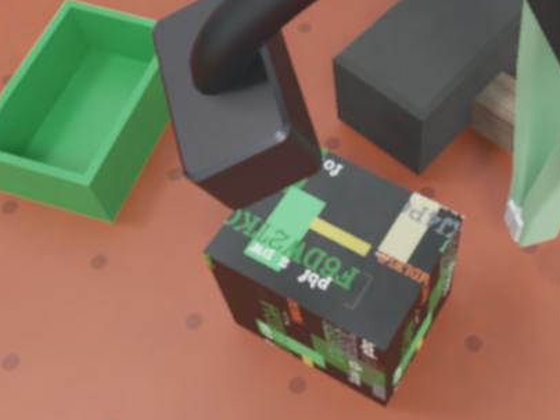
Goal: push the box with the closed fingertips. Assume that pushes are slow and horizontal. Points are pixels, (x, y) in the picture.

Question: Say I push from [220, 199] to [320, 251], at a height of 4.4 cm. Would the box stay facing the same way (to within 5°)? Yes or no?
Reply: Yes

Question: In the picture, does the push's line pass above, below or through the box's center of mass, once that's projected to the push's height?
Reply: Through it

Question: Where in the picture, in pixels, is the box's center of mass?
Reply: [340, 274]

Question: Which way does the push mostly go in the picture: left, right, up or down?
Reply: right
